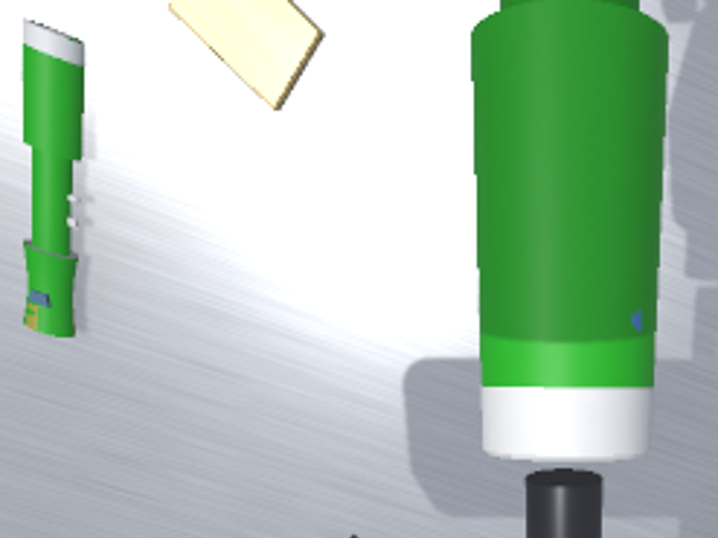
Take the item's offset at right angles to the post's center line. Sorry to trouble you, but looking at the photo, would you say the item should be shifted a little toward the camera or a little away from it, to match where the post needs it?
away
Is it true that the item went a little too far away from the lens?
No
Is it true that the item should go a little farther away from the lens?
Yes
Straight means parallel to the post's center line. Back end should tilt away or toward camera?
toward
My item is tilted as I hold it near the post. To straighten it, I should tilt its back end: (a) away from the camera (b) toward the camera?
b
